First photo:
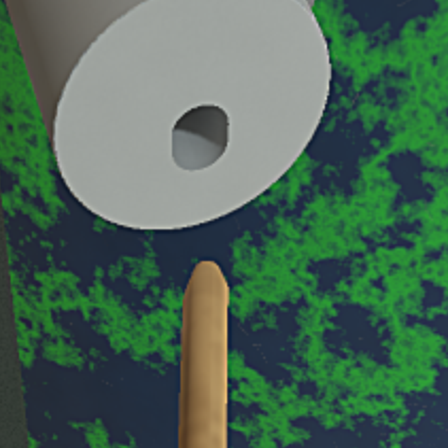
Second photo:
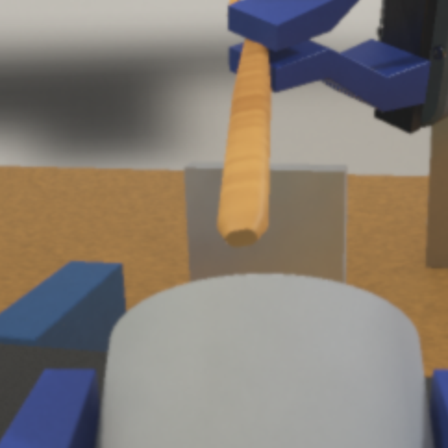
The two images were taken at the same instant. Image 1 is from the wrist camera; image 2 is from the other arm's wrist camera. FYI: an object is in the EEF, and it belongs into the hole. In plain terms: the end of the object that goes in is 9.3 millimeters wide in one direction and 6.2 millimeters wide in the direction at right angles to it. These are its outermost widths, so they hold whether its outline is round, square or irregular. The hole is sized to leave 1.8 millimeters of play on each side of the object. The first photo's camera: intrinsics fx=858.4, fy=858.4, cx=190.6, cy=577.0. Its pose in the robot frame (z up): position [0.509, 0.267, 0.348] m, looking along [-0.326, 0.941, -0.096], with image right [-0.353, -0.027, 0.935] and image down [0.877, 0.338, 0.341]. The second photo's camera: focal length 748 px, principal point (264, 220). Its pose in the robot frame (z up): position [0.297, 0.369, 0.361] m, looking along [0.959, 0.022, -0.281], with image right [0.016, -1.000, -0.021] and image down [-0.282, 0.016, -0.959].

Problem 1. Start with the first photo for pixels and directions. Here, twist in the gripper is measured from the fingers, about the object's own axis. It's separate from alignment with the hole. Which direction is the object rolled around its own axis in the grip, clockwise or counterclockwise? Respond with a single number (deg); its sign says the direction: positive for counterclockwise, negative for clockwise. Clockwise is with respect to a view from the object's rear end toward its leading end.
-13
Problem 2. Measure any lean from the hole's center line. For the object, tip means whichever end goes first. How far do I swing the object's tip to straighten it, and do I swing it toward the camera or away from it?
6°, toward the camera
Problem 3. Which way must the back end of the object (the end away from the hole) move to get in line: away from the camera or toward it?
Away from the camera
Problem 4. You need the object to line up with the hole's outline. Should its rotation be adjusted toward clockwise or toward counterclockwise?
It should be adjusted toward counterclockwise.
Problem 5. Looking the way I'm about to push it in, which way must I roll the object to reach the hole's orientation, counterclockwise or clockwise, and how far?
Counterclockwise, 13°.
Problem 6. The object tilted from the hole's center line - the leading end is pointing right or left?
Right
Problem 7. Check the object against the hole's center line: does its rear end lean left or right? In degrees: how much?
Left, 17°
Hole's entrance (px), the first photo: (200, 139)
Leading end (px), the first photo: (205, 273)
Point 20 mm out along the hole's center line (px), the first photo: (237, 233)
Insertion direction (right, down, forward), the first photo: [-0.29, -0.90, 0.32]
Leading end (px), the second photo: (241, 238)
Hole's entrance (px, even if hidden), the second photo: (242, 351)
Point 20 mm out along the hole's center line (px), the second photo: (244, 240)
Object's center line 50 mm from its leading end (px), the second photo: (250, 107)
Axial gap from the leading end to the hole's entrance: 0.0253 m
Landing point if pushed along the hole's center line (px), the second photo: (238, 370)
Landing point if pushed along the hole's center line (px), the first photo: (160, 151)
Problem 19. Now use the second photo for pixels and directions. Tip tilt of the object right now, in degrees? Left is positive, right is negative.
+2°
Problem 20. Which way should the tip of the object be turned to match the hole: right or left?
Right
